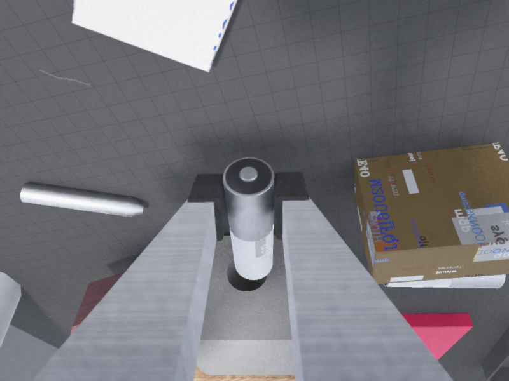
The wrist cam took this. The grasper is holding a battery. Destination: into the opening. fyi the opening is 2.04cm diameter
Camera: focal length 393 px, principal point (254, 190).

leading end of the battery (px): (253, 262)
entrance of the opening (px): (247, 272)
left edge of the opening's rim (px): (226, 274)
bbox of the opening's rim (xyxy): [226, 254, 267, 291]
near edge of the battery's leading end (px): (255, 280)
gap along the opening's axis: 9 mm
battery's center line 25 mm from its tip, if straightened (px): (251, 234)
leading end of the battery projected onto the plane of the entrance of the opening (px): (254, 271)
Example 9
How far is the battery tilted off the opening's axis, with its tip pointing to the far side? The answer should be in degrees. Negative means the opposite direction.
1
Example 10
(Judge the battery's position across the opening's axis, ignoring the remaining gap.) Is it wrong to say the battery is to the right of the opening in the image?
No
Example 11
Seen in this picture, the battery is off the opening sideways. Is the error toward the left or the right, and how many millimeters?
Toward the right, 4 mm
